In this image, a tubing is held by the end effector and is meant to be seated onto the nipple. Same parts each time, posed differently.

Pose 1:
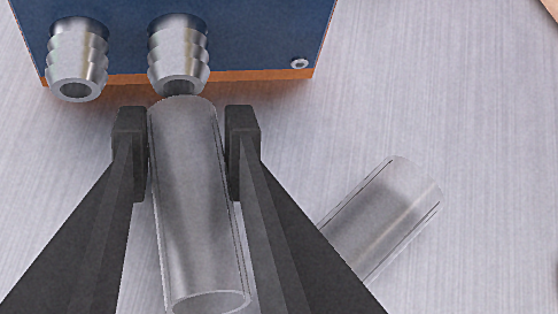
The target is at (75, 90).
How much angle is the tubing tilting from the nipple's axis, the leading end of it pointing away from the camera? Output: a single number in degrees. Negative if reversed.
+7

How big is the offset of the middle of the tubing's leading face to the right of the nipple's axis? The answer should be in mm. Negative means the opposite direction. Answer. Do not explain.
+27.2

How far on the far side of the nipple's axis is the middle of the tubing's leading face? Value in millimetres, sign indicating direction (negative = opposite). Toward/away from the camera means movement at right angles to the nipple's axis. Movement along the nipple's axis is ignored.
+10.1

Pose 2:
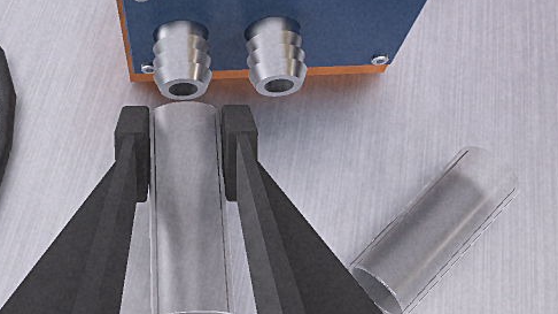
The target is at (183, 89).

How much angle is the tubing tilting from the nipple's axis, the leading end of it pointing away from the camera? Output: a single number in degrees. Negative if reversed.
0

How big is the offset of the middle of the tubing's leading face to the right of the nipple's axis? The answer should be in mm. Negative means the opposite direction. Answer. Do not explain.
0.0

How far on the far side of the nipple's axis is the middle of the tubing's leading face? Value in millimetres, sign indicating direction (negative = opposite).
0.0

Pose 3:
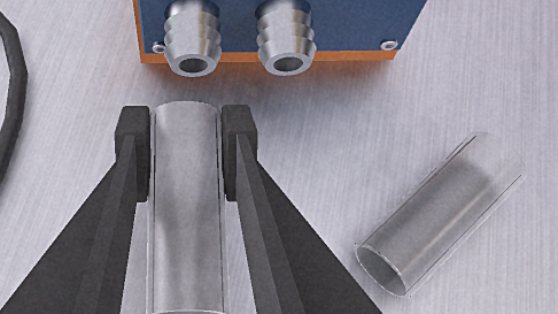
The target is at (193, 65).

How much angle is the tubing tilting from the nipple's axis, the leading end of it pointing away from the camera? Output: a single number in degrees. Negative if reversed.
0

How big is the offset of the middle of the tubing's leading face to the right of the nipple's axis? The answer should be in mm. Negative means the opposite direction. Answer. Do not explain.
-2.3

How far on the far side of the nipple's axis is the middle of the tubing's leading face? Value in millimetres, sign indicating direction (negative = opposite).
+1.3

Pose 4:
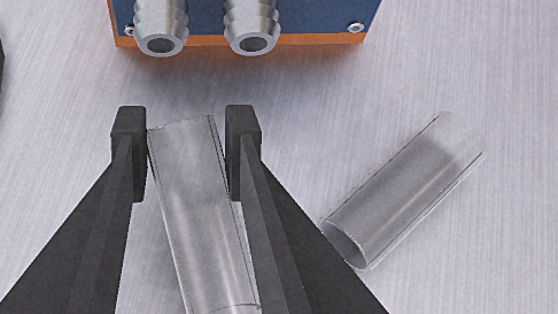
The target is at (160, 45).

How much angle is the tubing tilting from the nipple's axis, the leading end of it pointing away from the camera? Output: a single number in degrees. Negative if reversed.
-22

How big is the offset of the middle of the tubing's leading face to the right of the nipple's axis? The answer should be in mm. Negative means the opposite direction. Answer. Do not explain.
+4.7

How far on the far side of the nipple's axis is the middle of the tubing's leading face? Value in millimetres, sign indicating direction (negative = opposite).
-0.8

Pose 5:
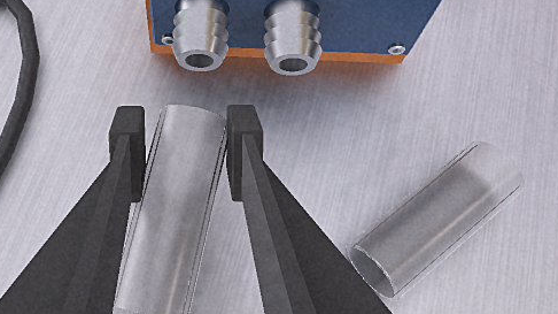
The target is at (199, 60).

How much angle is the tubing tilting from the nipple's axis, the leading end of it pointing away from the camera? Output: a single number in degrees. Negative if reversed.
-5

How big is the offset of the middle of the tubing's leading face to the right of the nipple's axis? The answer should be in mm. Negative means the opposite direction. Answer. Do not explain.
-0.1

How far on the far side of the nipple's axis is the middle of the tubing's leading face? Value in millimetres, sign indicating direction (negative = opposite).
-1.8

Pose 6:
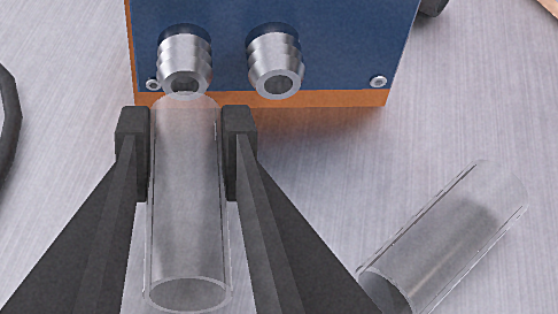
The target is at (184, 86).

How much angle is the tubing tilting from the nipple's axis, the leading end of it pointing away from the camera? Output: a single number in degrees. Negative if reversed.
0

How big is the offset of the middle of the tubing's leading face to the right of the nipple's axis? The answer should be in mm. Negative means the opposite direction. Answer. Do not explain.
+0.1

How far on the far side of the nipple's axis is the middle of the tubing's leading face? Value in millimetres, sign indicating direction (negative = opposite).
0.0

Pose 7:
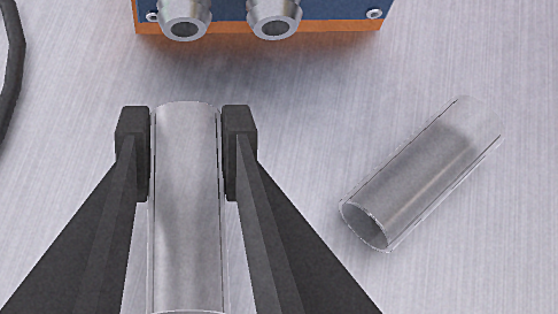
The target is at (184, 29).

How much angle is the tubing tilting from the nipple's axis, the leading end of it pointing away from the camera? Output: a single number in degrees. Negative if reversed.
0

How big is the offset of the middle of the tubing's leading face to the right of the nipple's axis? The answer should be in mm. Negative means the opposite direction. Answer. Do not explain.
0.0

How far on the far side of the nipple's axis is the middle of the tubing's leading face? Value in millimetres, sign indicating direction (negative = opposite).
0.0

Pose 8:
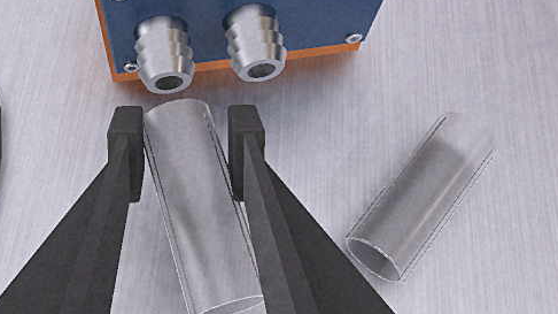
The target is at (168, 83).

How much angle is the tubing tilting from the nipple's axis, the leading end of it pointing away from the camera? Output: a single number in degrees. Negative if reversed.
+1

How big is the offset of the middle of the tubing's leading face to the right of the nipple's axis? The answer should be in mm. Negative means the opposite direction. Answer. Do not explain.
-0.1

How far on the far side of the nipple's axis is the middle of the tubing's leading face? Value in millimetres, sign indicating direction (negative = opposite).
-1.6
